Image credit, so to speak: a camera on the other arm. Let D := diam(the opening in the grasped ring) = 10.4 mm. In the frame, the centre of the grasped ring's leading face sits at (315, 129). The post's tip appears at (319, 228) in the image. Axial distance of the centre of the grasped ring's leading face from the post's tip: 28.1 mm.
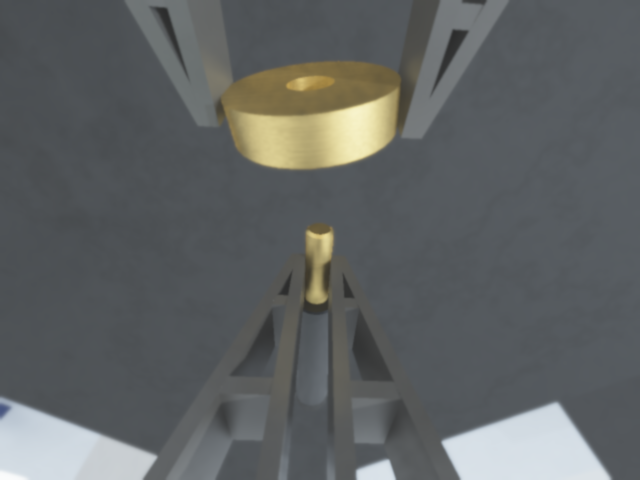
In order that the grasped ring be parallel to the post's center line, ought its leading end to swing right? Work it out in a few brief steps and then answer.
Leading end at (315, 129)
10 mm back along its center line: (310, 82)
If it were straight, that would be at (317, 81)
The difference has a component of 6.5 px left
At about 4.65 px/mm, that's 6.5 / 4.65 = 1.4 mm
Its tail end leans asin(1.4 / 10) = 8° that way, so its leading end points right
Answer: no
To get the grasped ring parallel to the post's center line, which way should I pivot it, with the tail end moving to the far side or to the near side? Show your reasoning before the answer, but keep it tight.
If it were straight, the grasped ring would be seen about 77° from end-on
It's seen about 68° from end-on
Its tail end leans 77 - 68 = 9° to the near side, so its leading end points to the far side
Answer: far side
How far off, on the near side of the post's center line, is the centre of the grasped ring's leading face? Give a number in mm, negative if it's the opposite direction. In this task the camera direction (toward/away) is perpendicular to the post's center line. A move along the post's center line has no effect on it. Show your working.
Leading end at (315, 129), post at (319, 228)
Gap along the axis ≈ 28.1 mm
Pushed straight on, it lands at (312, 228)
Its miss has a component of 0.2 px to the near side
Scale that way ≈ 1.82 px/mm
Offset = 0.2 / 1.82 = 0.1 mm
Answer: 0.1
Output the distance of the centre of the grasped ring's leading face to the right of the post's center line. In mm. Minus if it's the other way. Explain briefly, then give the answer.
Leading end at (315, 129), post at (319, 228)
Gap along the axis ≈ 28.1 mm
Pushed straight on, it lands at (312, 228)
Its miss has a component of 7.6 px left
Scale that way ≈ 3.39 px/mm
Offset = 7.6 / 3.39 = 2.2 mm
Answer: -2.2
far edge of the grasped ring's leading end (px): (316, 102)
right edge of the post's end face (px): (330, 229)
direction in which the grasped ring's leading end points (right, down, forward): [0.08, 0.72, 0.69]
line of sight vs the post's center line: 58°
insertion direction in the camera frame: [-0.06, 0.83, 0.56]
